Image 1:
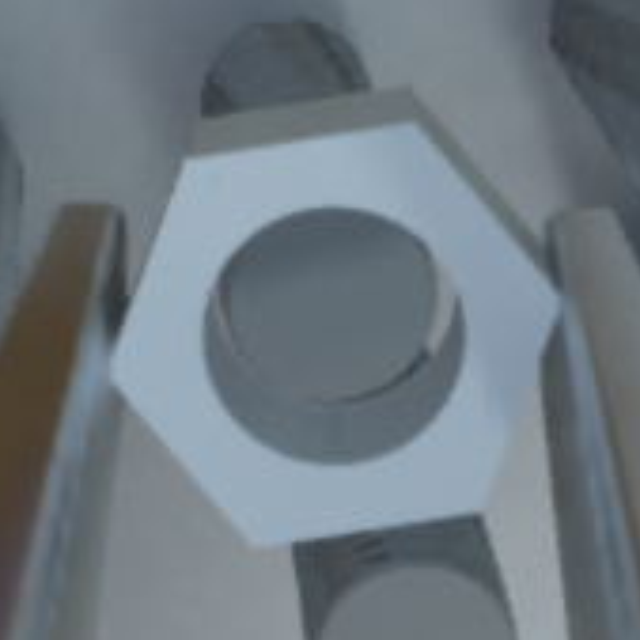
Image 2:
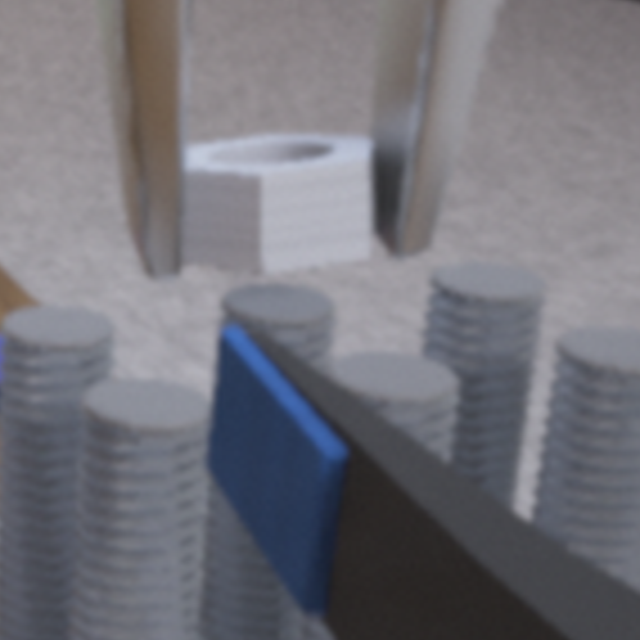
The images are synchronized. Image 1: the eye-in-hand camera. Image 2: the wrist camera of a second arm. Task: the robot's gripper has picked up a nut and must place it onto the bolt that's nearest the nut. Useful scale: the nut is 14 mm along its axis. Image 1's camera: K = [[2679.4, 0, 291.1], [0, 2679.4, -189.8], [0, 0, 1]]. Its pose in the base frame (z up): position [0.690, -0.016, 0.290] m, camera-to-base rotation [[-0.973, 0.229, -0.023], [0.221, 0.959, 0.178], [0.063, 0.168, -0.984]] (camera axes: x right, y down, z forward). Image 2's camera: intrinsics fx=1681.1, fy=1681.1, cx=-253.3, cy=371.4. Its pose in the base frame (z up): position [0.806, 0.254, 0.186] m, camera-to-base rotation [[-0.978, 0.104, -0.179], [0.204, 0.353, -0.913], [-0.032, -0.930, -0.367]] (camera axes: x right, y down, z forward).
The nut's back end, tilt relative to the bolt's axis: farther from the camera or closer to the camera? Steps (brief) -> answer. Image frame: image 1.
If it were straight, the nut would be seen about 20° from end-on
It's seen about 14° from end-on
Its back end leans 20 - 14 = 6° closer to the camera, so its leading end points farther from the camera
=> Closer

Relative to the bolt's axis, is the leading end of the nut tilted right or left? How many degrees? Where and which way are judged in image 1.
Right, 3°

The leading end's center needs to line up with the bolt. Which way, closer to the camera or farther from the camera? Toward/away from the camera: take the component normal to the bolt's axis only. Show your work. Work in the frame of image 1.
Image 1: leading end at (334, 283), bolt at (331, 300)
Image 2: leading end at (273, 249), bolt at (278, 299)
Let g be the gap along the axis, d the offset away from image 1's camera, and s the offset to the right in image 1
s ≈ 0.5 mm
In image 1 it looks -1.1 mm out along the axis: 0.35 g + 0.94 d = -1.1
In image 2 it looks 6.9 mm out along the axis: 0.95 g - 0.28 d + 0.16 s = 6.9
Solving: g = 6.2 mm, d = -3.5 mm
=> Farther
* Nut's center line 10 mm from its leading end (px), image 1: (333, 321)
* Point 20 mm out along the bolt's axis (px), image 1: (355, 409)
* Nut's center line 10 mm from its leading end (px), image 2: (271, 178)
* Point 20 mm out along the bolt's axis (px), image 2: (291, 159)
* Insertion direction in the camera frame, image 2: [0.03, 0.93, 0.37]
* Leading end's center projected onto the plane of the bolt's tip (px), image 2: (269, 291)
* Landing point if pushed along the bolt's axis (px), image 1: (327, 253)

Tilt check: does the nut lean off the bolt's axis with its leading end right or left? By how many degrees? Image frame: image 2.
Right, 6°

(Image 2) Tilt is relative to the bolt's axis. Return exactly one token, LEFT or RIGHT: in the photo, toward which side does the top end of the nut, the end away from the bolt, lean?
LEFT

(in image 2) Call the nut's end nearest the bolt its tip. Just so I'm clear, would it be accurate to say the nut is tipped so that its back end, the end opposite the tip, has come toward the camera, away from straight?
No

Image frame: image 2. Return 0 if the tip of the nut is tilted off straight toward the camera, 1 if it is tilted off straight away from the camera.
0
